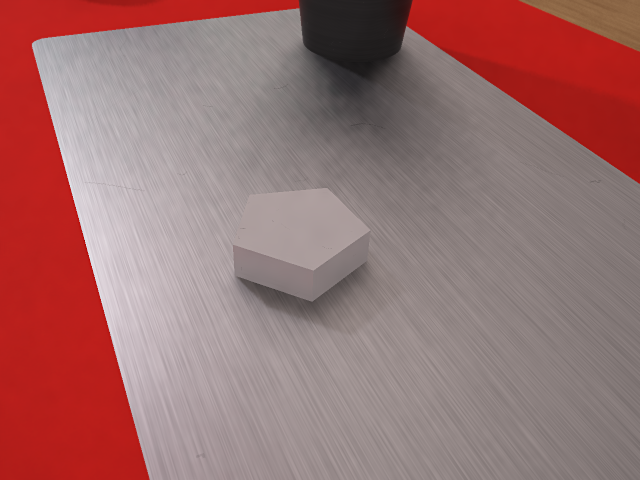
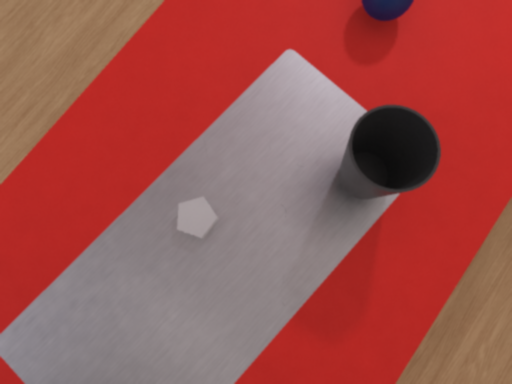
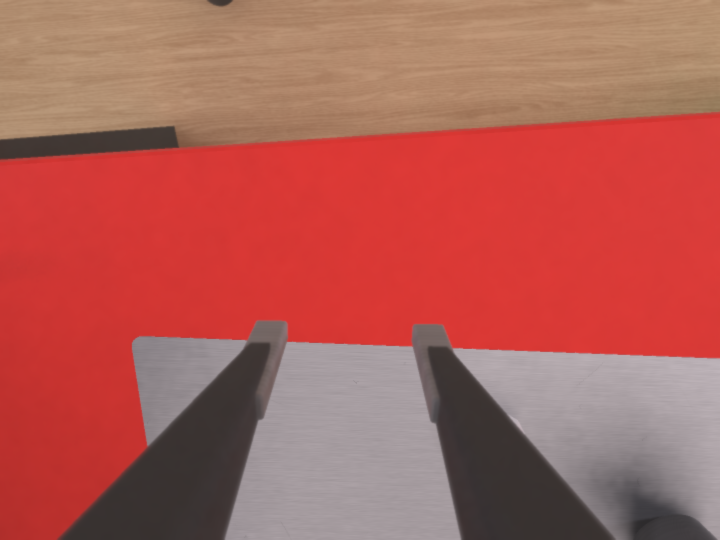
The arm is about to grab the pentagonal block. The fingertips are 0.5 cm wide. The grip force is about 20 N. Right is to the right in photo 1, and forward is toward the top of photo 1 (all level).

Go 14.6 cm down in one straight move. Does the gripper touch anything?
Yes.
